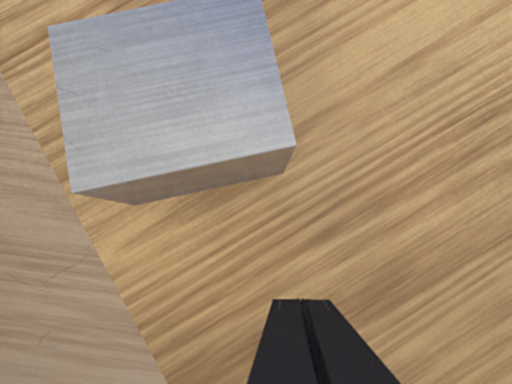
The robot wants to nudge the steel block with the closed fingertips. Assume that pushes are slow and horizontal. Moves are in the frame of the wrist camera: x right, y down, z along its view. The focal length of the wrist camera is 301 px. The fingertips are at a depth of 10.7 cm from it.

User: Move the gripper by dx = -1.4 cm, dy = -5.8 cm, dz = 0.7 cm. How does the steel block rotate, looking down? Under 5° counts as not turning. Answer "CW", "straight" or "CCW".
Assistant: CCW

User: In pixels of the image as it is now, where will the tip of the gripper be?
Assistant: (259, 144)

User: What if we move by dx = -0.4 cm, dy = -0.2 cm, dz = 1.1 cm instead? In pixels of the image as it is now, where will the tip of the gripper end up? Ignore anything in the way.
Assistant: (285, 288)

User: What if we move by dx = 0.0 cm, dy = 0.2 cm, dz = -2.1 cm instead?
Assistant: (310, 336)

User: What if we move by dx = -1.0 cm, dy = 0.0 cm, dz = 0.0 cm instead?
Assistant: (273, 303)
